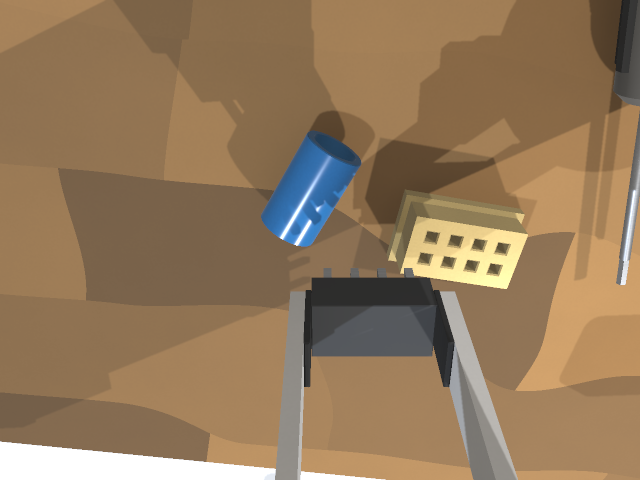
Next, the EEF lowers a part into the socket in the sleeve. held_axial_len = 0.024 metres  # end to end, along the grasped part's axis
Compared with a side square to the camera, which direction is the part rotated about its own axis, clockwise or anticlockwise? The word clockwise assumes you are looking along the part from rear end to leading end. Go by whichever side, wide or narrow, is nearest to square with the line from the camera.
clockwise
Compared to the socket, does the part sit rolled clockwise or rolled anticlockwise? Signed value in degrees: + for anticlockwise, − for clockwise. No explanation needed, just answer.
11
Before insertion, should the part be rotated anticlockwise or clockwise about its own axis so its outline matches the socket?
clockwise
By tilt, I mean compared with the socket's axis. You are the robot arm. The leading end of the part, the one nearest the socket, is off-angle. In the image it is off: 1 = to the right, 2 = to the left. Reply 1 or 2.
1
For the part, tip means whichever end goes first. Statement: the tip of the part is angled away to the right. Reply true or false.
true
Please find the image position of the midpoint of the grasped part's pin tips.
x=367, y=282
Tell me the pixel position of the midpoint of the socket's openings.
x=463, y=254
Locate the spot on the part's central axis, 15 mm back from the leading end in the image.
x=370, y=311
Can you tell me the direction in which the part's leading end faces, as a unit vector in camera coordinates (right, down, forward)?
[0.00, -0.46, 0.89]
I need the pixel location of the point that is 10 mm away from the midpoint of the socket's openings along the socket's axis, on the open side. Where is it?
x=471, y=270
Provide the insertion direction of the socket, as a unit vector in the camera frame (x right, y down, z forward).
[-0.04, -0.46, 0.89]
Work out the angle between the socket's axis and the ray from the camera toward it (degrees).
33°
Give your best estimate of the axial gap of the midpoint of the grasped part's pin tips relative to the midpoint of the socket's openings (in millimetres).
15.7 mm
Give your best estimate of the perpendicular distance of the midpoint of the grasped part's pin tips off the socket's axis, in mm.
33.1 mm
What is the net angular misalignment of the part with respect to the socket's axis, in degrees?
3°
